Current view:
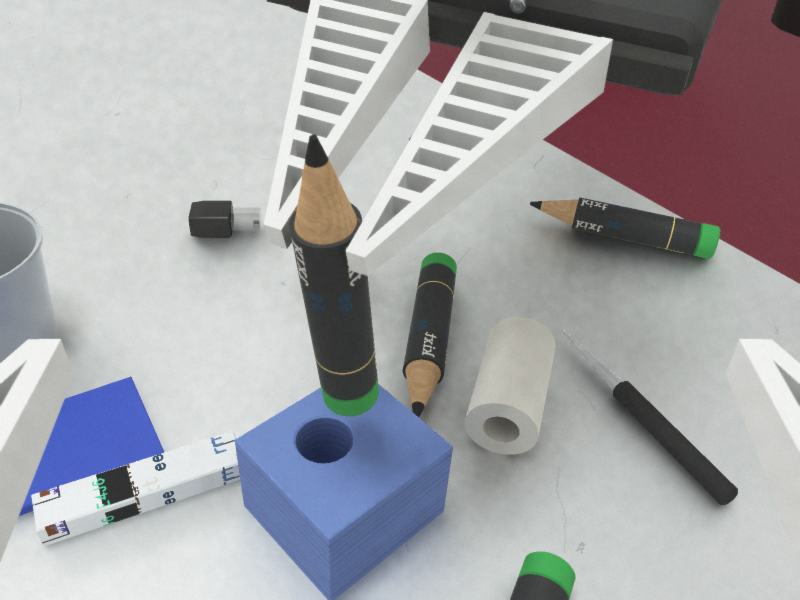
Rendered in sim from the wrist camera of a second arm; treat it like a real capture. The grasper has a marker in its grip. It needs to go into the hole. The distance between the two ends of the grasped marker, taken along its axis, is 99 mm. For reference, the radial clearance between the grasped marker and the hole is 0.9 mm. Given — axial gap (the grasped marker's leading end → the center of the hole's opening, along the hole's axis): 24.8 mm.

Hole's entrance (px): (324, 438)
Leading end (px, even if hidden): (351, 394)
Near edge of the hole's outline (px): (324, 462)
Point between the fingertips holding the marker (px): (315, 250)
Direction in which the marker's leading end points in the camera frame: [0.03, 0.65, 0.76]
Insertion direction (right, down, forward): [-0.05, 0.76, 0.65]
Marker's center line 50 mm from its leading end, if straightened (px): (352, 269)
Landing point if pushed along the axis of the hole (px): (350, 444)
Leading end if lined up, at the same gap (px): (323, 388)
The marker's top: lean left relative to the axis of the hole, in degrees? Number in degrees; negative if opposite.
+5.2
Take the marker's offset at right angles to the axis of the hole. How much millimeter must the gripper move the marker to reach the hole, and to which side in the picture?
8.8 mm to the left
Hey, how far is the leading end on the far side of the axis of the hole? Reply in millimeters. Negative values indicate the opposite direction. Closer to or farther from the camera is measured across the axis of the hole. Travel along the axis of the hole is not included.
-2.7
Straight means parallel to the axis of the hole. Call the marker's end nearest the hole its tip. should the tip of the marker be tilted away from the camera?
no
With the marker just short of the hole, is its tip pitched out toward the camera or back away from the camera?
Back away from the camera
